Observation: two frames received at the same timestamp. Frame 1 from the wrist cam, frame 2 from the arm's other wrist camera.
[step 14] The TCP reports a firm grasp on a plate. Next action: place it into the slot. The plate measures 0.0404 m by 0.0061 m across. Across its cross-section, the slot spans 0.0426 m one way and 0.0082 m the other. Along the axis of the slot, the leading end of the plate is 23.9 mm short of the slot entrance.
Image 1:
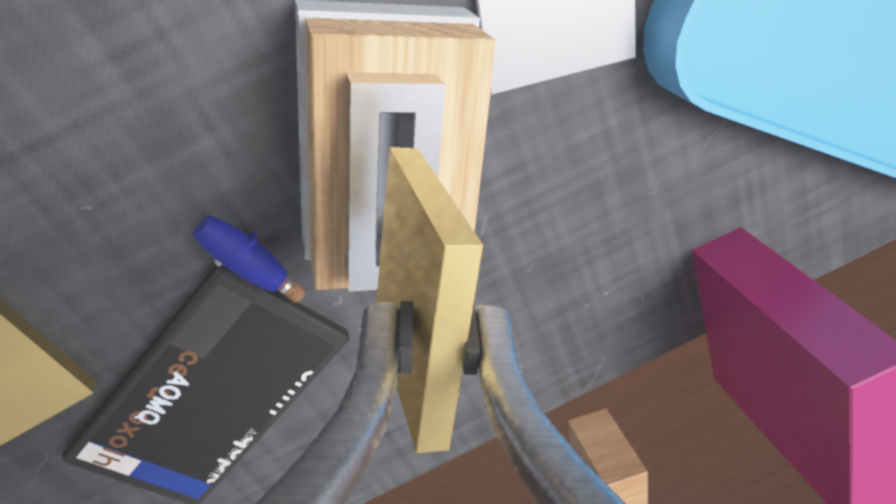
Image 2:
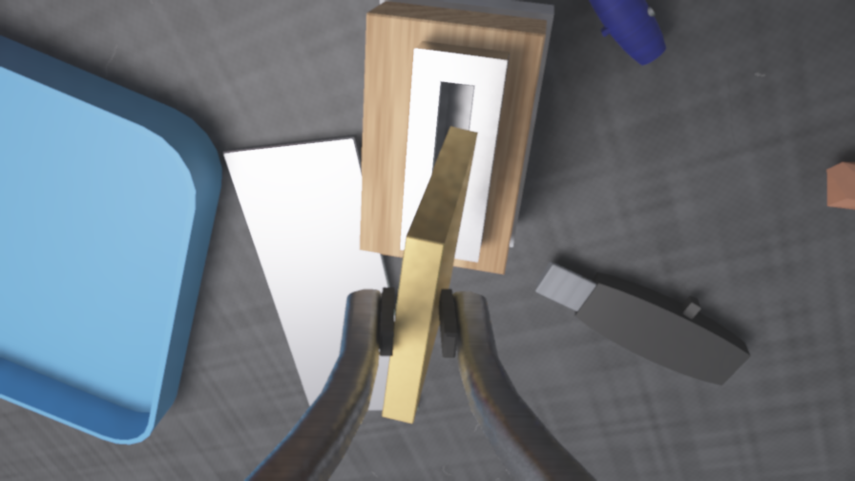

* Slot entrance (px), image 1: (394, 194)
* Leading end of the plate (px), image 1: (395, 235)
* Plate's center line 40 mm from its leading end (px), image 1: (438, 336)
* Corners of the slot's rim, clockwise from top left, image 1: (380, 113), (414, 113), (405, 265), (375, 267)
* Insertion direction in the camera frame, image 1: [-0.25, -0.49, 0.84]
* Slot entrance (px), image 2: (448, 163)
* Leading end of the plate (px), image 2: (450, 210)
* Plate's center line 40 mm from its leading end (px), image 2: (416, 317)
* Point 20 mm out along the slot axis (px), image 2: (436, 195)
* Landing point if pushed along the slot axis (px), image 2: (463, 170)
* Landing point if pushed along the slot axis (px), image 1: (378, 190)

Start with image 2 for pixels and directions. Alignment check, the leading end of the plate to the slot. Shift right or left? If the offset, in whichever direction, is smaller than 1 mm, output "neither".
Left

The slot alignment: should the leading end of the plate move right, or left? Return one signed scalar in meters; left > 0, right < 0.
0.0043

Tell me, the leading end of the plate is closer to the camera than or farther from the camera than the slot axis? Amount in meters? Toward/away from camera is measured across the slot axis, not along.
Farther, 0.0002 m

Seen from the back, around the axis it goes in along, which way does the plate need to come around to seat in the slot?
Counterclockwise

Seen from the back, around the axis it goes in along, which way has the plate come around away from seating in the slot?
Clockwise

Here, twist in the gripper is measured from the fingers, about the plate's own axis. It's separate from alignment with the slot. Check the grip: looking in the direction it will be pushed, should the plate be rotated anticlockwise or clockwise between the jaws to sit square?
It should be rotated anticlockwise between the jaws.

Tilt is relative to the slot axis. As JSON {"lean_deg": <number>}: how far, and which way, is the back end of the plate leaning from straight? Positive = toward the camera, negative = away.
{"lean_deg": -2}

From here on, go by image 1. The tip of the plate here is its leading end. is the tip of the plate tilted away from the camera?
yes

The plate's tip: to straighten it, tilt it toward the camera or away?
Toward, by 2°.

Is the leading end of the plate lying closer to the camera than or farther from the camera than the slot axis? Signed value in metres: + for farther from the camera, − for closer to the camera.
-0.0027

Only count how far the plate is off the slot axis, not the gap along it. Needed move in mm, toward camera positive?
-2.7 mm
